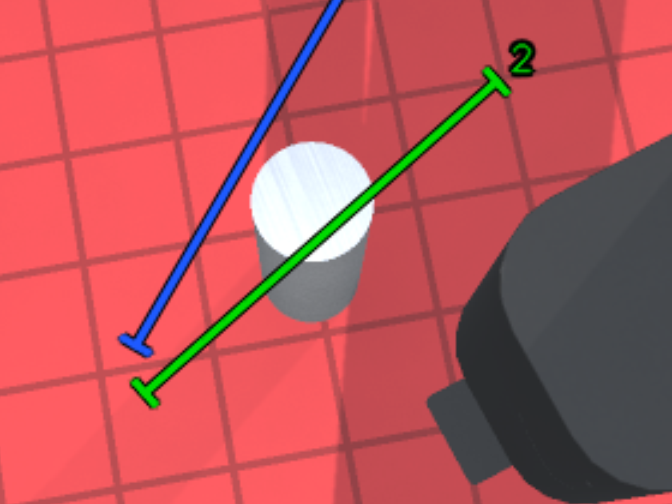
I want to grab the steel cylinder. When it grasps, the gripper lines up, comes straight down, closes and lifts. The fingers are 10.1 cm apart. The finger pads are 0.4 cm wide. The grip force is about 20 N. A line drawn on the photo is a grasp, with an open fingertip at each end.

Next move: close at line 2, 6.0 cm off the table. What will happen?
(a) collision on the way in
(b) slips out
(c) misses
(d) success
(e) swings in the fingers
d
